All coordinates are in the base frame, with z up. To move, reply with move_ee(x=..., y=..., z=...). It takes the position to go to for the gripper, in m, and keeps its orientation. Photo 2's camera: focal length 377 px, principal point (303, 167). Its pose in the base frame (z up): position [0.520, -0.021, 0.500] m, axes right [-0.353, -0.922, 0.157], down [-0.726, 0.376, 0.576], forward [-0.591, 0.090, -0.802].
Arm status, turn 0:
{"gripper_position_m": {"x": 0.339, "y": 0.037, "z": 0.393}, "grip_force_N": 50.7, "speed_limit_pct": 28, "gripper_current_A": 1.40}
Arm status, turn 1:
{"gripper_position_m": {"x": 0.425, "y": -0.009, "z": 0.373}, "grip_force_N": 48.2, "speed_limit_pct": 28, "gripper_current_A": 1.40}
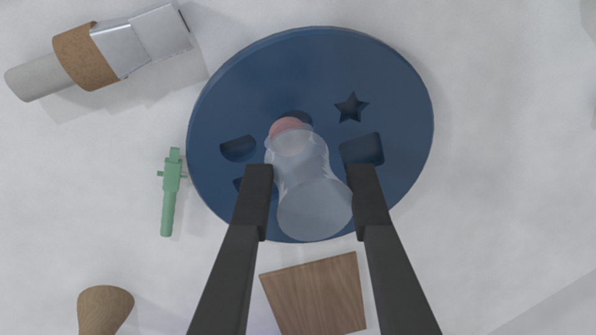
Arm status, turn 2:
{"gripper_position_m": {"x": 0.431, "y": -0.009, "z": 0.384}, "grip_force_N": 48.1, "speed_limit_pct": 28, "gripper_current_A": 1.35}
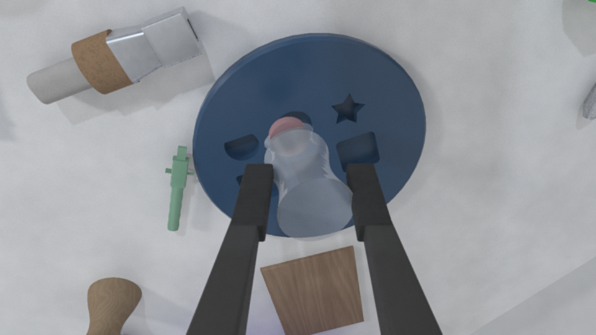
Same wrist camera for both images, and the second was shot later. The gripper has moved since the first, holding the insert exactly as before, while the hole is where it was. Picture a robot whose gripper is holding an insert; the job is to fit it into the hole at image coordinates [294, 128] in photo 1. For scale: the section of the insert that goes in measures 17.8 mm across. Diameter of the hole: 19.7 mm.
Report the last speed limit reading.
28%
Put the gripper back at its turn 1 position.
move_ee(x=0.425, y=-0.009, z=0.373)
